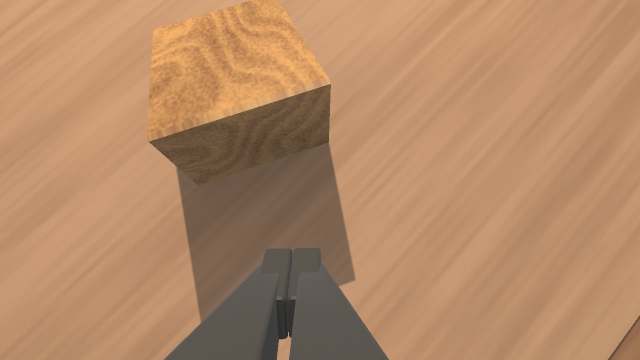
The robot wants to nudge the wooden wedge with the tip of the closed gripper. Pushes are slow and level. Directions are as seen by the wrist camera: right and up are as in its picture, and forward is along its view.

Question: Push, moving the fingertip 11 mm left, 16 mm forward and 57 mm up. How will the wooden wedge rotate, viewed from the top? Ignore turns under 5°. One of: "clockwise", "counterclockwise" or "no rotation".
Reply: counterclockwise
